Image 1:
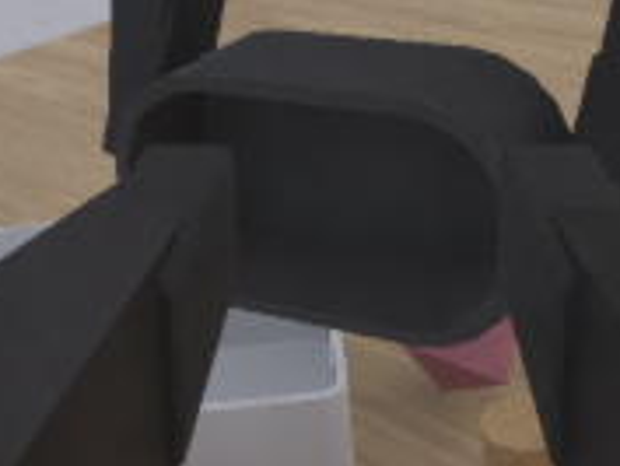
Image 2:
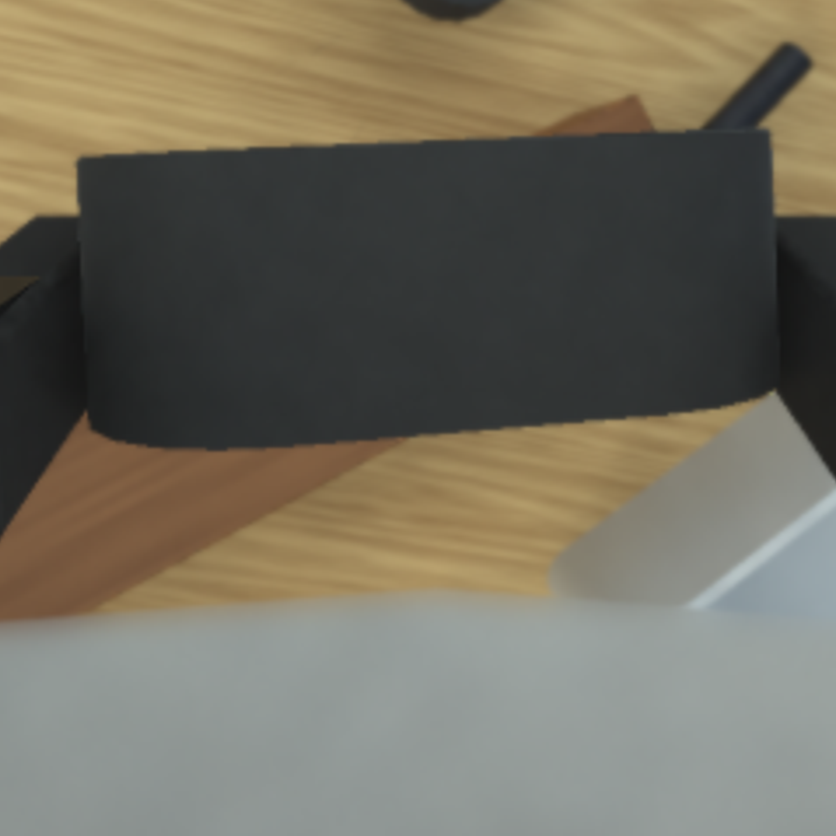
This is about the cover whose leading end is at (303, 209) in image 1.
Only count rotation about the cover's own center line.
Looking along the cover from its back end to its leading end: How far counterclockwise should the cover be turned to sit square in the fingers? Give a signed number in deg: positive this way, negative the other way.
+10
